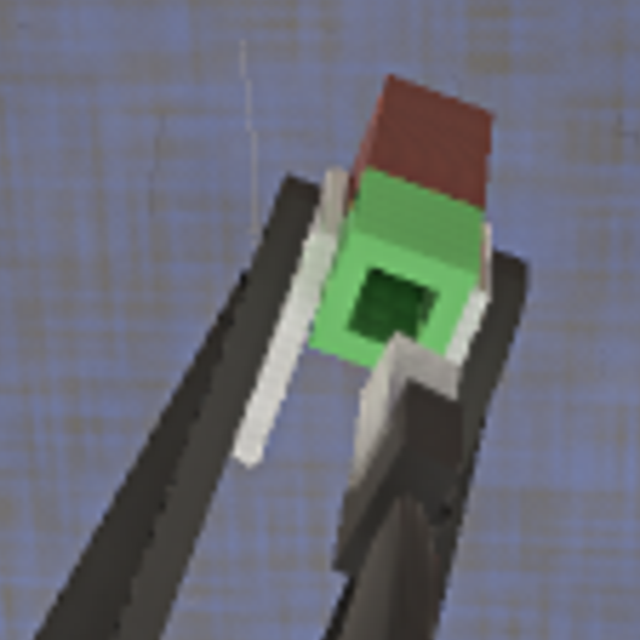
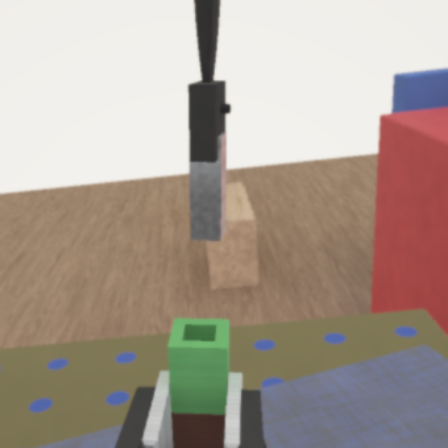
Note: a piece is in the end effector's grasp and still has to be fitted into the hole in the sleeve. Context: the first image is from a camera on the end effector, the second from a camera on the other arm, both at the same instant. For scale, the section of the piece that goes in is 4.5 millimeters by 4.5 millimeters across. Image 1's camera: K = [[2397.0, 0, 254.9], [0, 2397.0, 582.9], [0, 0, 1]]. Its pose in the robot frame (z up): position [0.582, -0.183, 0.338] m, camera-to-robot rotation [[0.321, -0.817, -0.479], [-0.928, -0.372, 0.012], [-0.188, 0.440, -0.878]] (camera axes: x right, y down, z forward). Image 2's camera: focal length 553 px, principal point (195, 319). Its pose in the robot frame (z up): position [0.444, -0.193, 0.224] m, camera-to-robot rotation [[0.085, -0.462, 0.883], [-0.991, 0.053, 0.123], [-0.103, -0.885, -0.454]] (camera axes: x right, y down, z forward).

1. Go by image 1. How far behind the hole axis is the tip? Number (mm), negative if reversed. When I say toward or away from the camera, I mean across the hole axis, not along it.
-2.3
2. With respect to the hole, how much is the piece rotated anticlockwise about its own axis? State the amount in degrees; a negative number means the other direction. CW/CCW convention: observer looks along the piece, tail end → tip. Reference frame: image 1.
-7
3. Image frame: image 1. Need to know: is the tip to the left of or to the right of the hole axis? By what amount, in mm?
Right, 1.9 mm
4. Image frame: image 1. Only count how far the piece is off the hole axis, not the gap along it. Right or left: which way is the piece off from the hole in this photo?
It's off to the right.
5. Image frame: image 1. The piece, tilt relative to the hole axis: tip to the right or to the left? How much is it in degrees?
Left, 1°
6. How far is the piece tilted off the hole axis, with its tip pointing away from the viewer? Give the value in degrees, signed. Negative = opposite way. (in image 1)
2
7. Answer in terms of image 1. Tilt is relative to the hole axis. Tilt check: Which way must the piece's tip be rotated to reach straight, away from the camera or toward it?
The tip must be rotated 2° toward the camera.
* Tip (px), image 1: (411, 376)
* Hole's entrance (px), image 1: (391, 310)
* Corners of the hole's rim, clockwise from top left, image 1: (369, 265), (440, 291), (413, 355), (344, 330)
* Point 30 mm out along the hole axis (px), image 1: (357, 510)
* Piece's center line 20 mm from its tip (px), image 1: (396, 511)
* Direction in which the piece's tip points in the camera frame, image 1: [0.10, -0.45, 0.89]
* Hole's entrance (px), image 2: (199, 332)
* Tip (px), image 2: (208, 236)
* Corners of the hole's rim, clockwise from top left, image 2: (185, 324), (216, 325), (215, 341), (182, 340)
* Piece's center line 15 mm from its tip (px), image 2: (208, 131)
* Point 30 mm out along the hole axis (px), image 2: (195, 138)
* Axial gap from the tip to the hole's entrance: 15.3 mm
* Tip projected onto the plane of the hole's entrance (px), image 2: (209, 324)
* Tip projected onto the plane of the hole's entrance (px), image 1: (424, 284)
